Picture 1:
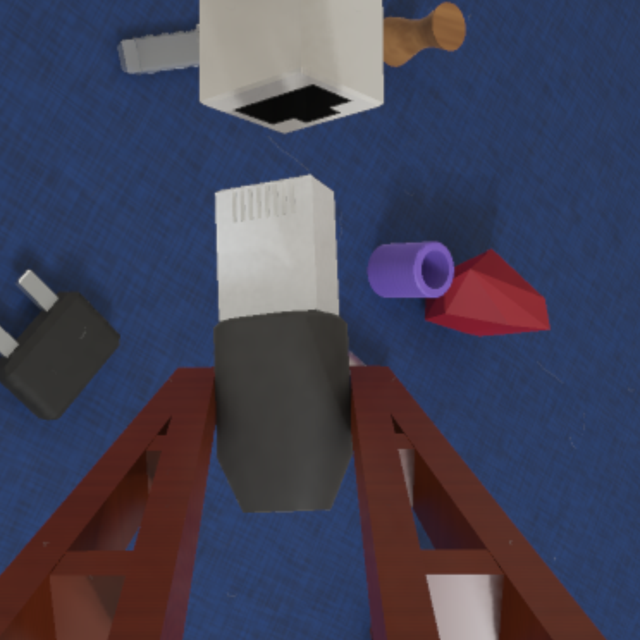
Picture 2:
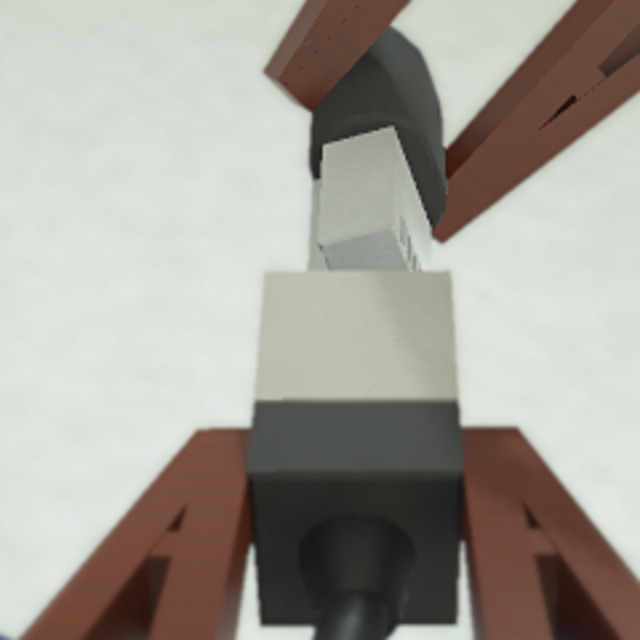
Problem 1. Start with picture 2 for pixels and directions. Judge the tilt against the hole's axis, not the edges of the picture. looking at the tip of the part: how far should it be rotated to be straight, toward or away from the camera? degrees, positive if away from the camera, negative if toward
-3°
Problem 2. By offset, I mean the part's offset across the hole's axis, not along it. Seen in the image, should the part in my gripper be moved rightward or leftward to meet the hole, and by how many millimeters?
Leftward, 1.5 mm
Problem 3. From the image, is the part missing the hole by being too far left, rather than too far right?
No
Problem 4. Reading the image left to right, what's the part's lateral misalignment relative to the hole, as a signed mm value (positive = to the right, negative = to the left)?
+1.5 mm
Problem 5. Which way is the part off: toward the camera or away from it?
Away from the camera, 1.3 mm.
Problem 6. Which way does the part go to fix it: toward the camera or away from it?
Toward the camera, 1.3 mm.
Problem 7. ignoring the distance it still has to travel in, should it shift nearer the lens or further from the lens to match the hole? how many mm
nearer the lens, 1.3 mm
